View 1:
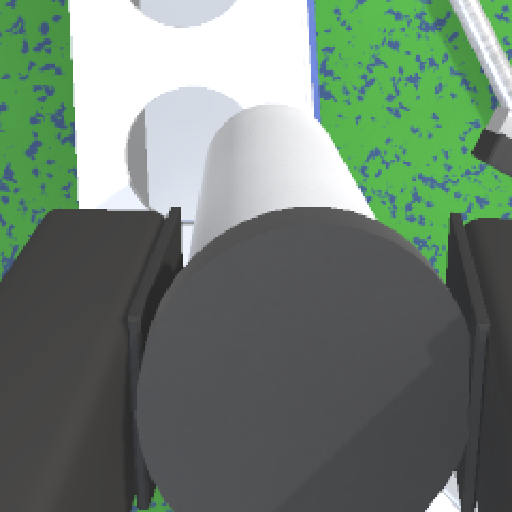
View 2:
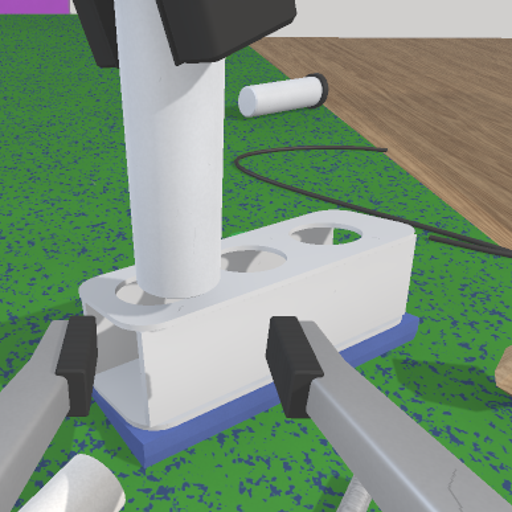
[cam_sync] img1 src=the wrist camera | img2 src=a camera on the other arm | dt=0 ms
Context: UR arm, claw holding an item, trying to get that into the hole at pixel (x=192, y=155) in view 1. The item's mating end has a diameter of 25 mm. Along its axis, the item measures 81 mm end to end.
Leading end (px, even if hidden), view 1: x=271, y=168
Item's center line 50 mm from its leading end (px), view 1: x=288, y=264
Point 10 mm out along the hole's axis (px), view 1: x=182, y=165
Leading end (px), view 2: x=178, y=279
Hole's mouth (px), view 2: x=156, y=287
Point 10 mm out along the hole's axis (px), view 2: x=153, y=259
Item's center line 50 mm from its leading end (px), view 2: x=173, y=104
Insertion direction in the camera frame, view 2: [0.09, 0.89, 0.44]
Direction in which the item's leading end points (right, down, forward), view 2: [0.07, 0.82, 0.56]
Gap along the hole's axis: 8.6 mm
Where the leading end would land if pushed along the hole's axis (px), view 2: x=179, y=305
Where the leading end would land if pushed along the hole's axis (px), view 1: x=274, y=159
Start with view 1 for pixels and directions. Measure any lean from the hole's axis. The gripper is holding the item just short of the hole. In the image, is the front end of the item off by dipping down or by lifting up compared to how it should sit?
up
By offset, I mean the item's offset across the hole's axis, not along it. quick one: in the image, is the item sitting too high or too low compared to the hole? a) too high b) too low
b
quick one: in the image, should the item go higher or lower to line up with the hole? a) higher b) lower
a
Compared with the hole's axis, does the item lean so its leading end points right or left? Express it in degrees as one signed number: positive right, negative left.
-7
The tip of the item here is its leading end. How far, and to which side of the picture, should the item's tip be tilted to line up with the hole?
7° to the right
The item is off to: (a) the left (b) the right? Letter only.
b
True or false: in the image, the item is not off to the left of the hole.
True
